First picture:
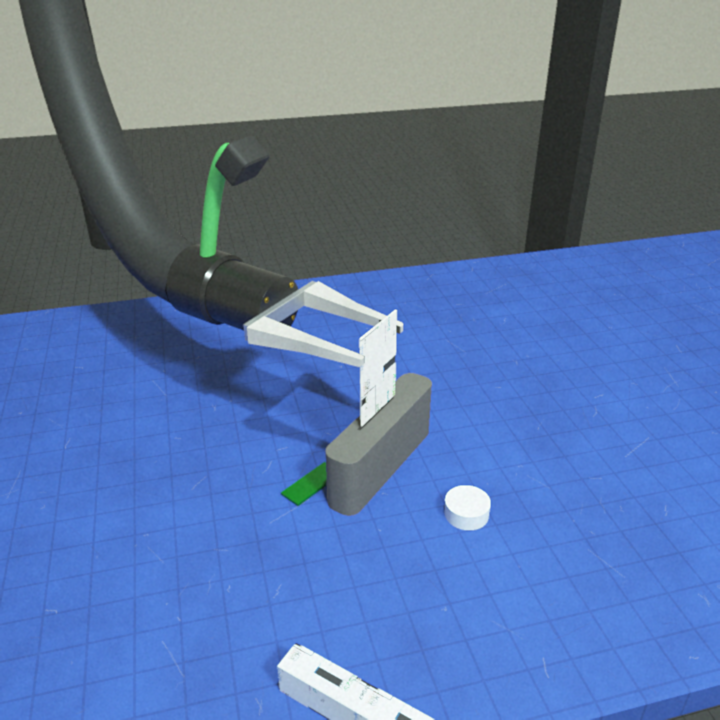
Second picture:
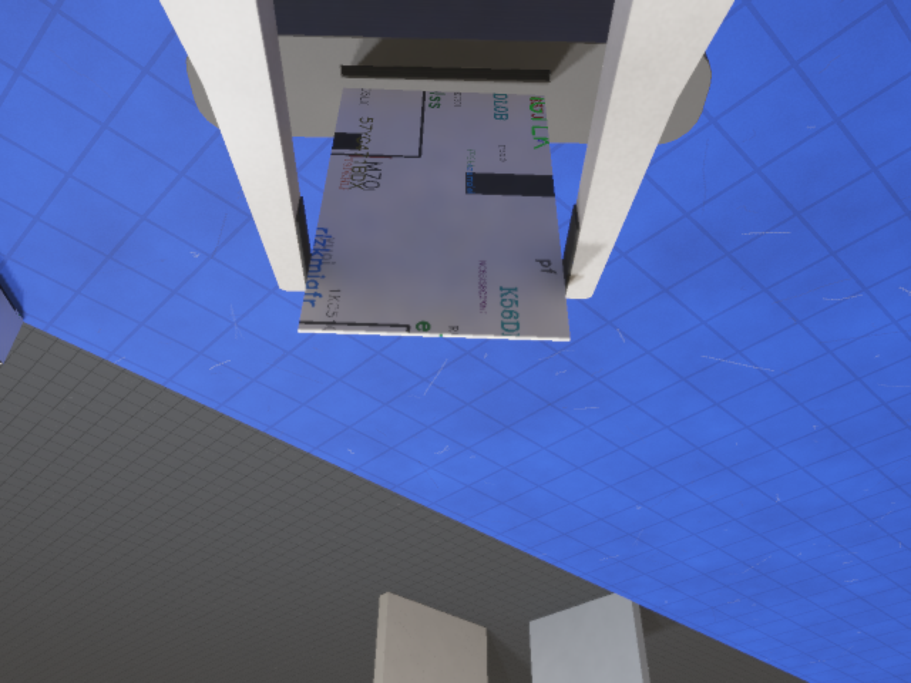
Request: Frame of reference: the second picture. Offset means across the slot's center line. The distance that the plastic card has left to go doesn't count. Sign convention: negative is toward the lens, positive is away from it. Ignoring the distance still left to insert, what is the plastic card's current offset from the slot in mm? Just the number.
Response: 3
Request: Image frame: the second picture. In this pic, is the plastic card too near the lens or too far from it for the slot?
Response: Too far
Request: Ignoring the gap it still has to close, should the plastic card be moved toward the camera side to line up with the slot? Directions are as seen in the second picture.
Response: Yes
